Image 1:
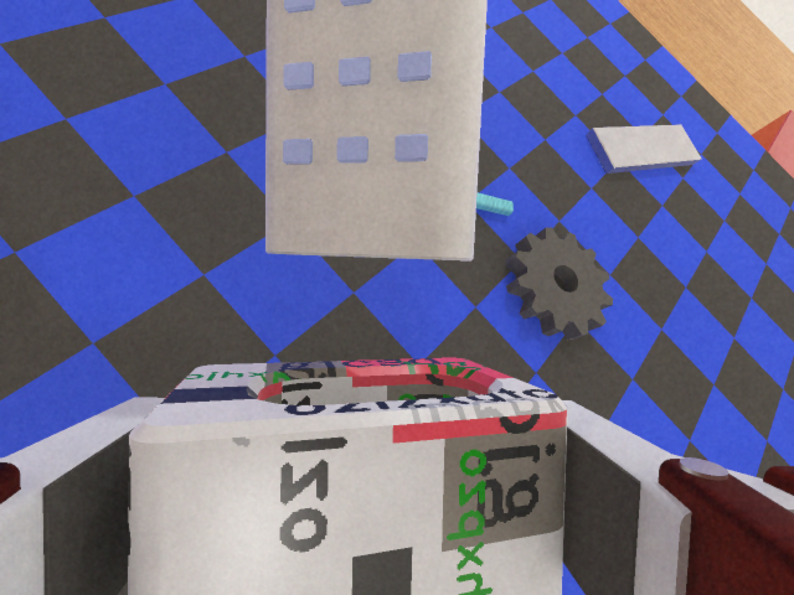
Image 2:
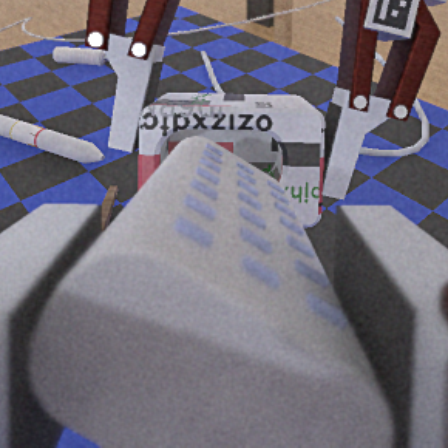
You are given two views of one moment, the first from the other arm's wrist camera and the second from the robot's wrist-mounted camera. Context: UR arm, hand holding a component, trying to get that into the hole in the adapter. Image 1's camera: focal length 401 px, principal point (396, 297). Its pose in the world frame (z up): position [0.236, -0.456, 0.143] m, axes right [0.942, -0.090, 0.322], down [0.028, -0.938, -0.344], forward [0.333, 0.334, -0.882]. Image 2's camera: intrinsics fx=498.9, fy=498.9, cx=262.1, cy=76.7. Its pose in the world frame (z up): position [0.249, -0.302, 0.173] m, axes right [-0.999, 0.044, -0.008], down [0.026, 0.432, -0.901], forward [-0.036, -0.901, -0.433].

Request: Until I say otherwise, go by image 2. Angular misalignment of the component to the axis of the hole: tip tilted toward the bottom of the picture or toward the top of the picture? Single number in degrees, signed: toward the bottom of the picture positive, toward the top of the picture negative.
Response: 4

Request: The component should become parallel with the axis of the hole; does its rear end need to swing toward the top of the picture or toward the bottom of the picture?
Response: down

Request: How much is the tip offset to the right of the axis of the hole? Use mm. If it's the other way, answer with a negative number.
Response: 2.2

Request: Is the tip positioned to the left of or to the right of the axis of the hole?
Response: right

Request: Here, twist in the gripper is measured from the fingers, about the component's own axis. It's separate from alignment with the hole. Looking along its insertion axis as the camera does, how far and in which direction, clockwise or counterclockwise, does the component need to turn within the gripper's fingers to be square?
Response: It needs to turn 30° counterclockwise in the fingers.

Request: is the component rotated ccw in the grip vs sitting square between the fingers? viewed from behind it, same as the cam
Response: no

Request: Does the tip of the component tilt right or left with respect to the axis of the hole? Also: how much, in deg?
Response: left, 1 degree

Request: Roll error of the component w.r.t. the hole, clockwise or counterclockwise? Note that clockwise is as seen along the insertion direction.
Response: clockwise

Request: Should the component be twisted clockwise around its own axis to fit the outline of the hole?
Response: no

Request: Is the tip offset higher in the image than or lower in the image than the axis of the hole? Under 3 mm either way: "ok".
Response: ok
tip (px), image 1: (368, 257)
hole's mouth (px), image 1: (379, 380)
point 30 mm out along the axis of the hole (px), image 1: (382, 220)
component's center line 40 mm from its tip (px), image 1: (375, 32)
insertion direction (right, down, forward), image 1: [-0.02, 1.00, 0.02]
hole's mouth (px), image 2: (221, 164)
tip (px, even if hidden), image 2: (226, 186)
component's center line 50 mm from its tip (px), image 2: (223, 239)
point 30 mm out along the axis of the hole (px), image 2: (218, 189)
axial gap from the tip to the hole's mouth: 23.1 mm
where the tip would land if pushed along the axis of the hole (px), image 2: (227, 167)
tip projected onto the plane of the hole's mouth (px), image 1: (366, 379)
